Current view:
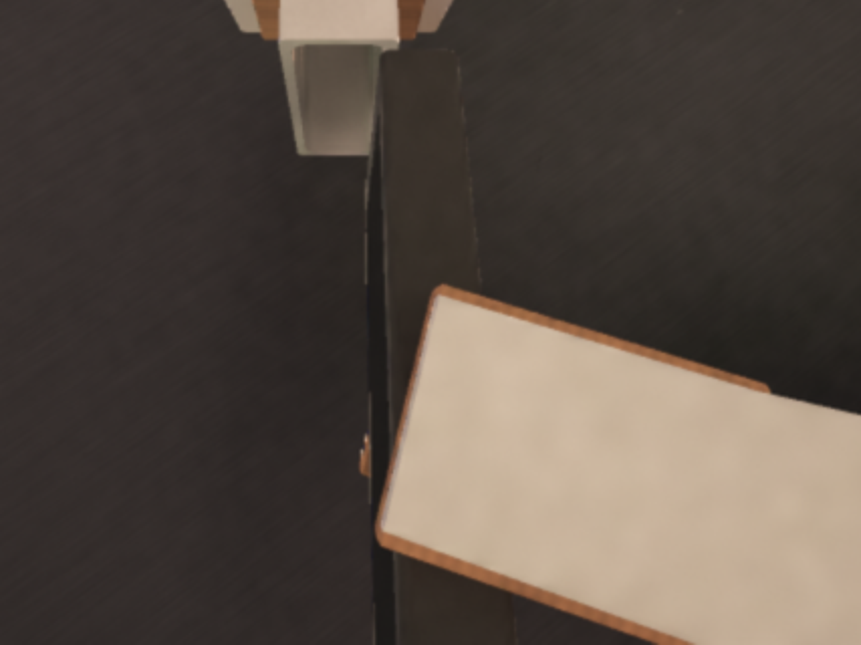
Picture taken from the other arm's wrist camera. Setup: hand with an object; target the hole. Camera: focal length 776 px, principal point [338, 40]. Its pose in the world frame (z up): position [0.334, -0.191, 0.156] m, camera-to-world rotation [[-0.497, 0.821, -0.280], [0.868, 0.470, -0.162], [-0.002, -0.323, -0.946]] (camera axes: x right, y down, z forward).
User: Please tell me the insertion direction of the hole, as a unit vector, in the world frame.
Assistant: [-0.86, -0.50, -0.09]
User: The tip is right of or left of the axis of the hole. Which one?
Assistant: Right
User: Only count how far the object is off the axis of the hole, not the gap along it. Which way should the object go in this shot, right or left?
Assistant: It should go left.
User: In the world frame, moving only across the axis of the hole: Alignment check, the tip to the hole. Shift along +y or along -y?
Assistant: -y
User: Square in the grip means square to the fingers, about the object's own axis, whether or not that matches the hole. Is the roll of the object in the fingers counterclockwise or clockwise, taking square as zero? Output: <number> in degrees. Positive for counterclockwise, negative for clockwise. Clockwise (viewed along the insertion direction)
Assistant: -1
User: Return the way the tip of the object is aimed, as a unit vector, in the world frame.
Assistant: [-0.84, -0.48, -0.26]
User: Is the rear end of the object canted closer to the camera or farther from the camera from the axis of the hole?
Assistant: Closer
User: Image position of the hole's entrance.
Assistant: [338, 108]
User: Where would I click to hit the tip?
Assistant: [404, 135]
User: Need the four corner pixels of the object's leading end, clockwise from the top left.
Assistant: [380, 48], [459, 49], [420, 197], [364, 196]
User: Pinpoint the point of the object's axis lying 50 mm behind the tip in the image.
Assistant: [423, 521]
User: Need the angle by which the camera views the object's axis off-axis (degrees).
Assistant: 63°
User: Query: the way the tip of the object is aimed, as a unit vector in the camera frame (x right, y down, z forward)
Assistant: [0.00, -0.83, 0.56]
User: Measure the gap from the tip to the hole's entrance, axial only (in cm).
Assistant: 0.44 cm
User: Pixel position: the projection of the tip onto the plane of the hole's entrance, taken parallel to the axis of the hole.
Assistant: [403, 108]
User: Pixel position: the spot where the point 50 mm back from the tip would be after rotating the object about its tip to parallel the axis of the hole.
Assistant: [417, 517]
